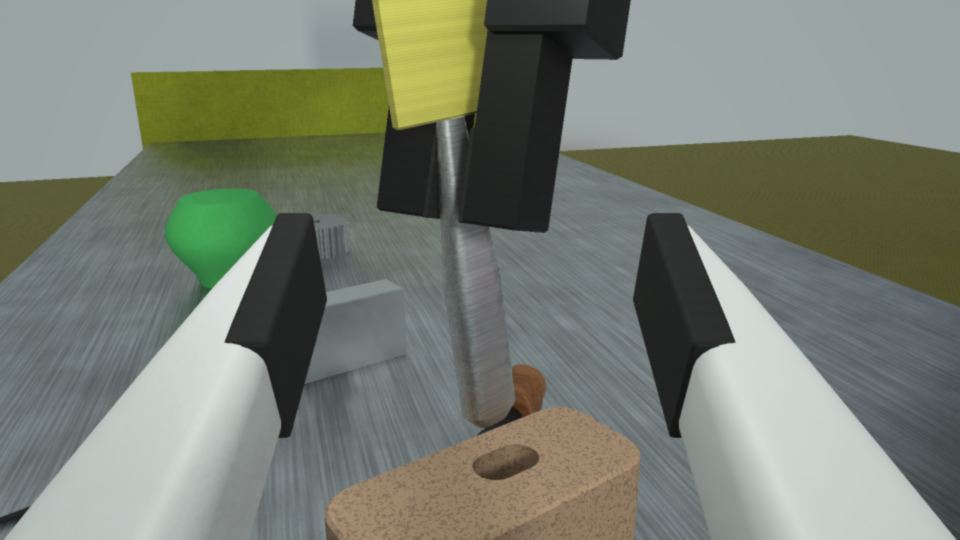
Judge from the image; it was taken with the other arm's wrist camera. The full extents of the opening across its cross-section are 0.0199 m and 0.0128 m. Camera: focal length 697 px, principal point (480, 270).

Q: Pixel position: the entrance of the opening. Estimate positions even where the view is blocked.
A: (506, 461)
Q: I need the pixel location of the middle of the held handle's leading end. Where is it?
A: (490, 419)
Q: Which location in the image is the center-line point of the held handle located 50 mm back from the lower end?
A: (467, 245)
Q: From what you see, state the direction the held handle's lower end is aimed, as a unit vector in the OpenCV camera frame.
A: [0.12, 0.94, 0.33]
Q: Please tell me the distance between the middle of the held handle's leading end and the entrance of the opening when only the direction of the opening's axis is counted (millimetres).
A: 12 mm
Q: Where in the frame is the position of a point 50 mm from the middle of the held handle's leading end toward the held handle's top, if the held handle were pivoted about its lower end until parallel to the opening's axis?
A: (490, 243)
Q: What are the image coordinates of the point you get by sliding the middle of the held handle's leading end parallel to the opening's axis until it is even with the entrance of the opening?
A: (490, 456)
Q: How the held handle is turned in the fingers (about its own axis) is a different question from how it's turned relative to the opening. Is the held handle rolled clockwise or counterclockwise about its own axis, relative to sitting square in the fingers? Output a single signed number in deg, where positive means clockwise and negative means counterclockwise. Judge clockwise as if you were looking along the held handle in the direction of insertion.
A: 22
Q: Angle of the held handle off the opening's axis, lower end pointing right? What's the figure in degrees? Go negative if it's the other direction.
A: 7
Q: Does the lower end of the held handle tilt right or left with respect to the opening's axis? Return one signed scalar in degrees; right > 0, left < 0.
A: 7
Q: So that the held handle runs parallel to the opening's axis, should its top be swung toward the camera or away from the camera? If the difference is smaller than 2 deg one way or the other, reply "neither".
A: neither
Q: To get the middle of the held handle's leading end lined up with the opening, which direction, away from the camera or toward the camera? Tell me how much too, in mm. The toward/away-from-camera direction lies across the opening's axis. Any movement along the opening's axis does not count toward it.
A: Toward, 2 mm
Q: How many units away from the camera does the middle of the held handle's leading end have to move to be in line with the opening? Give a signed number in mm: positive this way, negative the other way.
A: -2
